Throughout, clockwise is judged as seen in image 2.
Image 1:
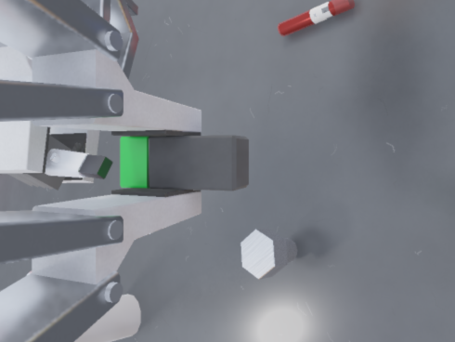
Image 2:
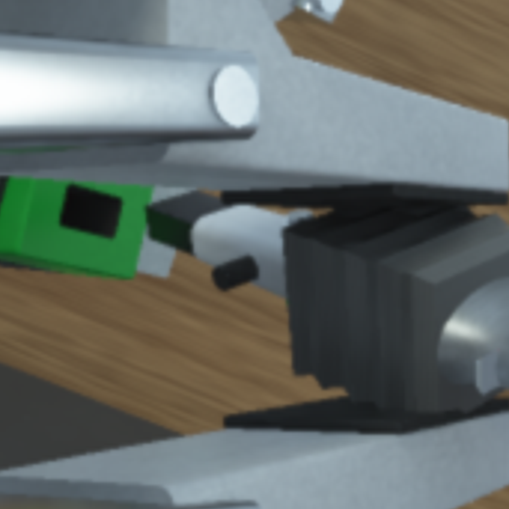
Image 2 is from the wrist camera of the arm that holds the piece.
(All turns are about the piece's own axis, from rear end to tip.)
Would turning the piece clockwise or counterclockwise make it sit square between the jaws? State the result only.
Clockwise

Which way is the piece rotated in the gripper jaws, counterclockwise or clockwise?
Counterclockwise
